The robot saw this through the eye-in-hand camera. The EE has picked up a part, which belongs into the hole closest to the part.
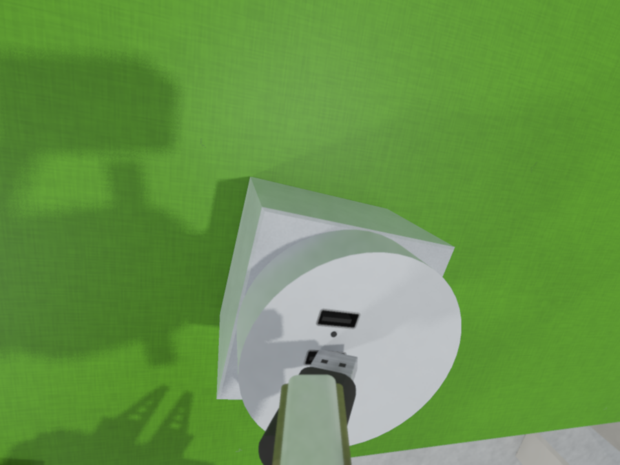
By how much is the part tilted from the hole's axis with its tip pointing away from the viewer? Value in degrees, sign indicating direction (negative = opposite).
20
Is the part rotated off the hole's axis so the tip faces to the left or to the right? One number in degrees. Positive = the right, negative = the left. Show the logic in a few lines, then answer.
Tip at x=338, y=359
10 mm back along its center line: x=329, y=379
If it were straight, that would be at x=349, y=384
The difference has a component of 16.8 px to the left
At about 3.68 px/mm, that's 16.8 / 3.68 = 4.6 mm
Its rear end leans asin(4.6 / 10) = 27° that way, so its tip points to the right
=> 27
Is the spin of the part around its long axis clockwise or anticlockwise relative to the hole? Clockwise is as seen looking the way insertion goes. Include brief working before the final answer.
Across its tip, its midline runs from x=319, y=355 to x=357, y=363
Matched to the hole, that would run from x=319, y=350 to x=356, y=367
So it's rolled about 16° anticlockwise
=> anticlockwise
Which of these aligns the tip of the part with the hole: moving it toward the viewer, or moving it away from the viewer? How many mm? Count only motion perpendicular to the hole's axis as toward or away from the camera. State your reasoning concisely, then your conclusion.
Tip at x=338, y=359, hole at x=325, y=358
Gap along the axis ≈ 3.7 mm
Pushed straight in, it lands at x=334, y=351
Its miss has a component of 3.1 px toward the viewer
Scale that way ≈ 2.46 px/mm
Offset = 3.1 / 2.46 = 1.3 mm
=> away, 1.3 mm
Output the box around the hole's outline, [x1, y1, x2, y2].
[304, 350, 345, 366]
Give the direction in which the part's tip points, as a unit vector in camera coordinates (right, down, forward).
[0.32, -0.19, 0.93]
